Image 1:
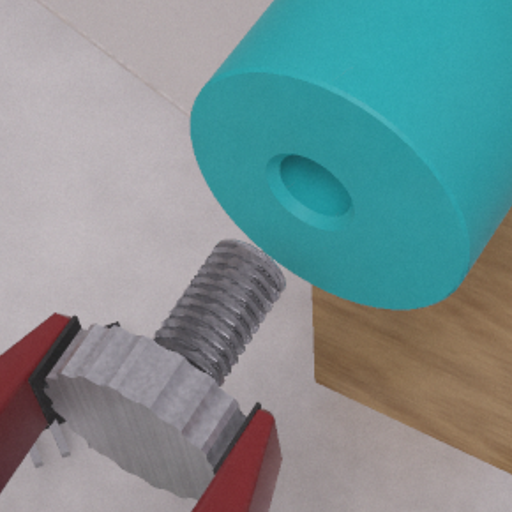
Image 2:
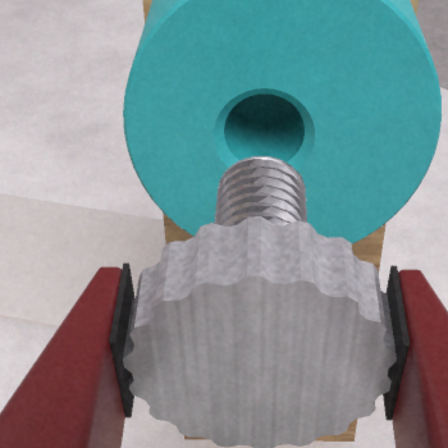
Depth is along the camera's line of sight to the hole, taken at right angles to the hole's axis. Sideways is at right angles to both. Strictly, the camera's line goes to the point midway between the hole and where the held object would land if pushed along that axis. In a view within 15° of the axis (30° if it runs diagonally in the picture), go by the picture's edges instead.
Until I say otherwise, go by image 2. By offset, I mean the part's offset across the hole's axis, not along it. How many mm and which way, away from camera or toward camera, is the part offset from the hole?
1 mm toward the camera.
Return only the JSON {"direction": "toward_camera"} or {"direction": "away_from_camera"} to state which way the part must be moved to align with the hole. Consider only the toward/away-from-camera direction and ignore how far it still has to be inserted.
{"direction": "away_from_camera"}
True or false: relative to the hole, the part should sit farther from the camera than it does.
True
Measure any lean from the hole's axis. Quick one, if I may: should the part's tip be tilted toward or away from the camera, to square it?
Away
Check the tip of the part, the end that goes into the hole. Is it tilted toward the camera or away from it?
Toward the camera
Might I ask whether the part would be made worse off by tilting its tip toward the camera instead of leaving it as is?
Yes
